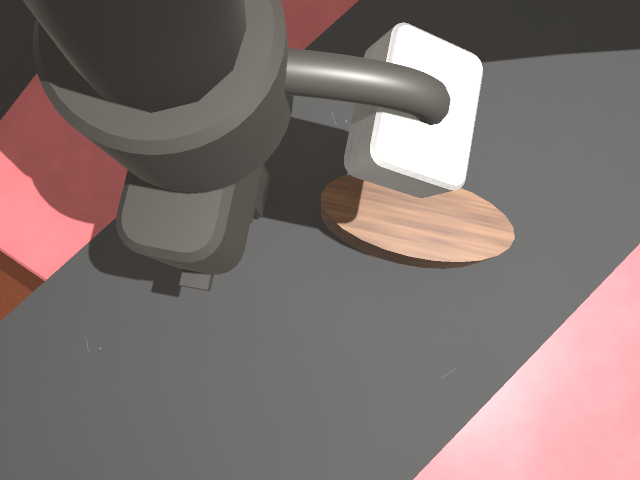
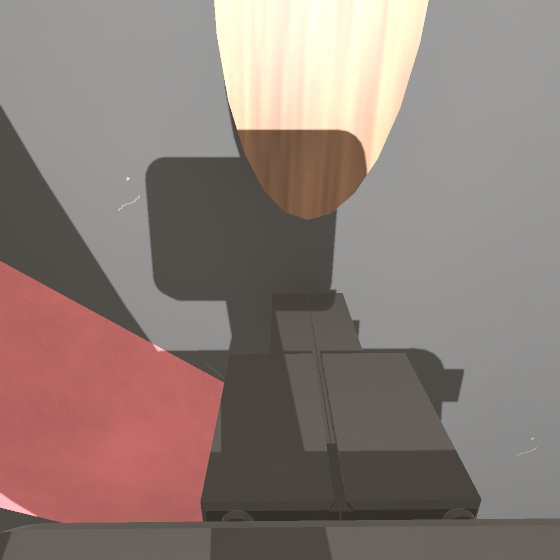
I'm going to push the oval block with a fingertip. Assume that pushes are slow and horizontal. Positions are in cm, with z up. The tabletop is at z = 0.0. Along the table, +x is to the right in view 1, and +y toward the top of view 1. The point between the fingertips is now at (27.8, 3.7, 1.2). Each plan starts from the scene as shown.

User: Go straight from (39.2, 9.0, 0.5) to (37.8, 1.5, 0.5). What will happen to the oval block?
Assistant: It slides along with almost no turn.

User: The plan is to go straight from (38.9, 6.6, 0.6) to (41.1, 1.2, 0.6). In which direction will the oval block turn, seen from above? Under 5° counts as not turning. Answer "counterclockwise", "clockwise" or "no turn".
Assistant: clockwise

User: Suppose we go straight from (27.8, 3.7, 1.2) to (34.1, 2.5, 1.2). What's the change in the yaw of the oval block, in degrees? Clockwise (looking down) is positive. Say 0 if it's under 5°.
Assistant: 0

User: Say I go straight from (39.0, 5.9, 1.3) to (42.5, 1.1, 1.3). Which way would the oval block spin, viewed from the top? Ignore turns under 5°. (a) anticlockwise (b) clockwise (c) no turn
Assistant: b

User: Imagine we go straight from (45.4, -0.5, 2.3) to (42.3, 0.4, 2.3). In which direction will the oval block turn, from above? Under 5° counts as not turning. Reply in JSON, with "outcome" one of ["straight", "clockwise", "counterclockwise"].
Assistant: {"outcome": "straight"}

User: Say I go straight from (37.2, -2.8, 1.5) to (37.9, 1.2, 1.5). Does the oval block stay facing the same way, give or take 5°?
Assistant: Yes

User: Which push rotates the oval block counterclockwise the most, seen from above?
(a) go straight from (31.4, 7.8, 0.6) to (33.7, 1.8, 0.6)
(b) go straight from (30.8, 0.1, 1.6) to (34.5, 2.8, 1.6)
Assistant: (a)

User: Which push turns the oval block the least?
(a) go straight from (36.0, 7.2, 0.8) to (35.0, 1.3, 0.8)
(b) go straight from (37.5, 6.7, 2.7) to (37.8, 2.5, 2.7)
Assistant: (b)

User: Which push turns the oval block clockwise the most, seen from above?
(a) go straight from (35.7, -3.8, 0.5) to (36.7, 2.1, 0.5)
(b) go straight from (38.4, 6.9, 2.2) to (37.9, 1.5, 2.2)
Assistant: (a)
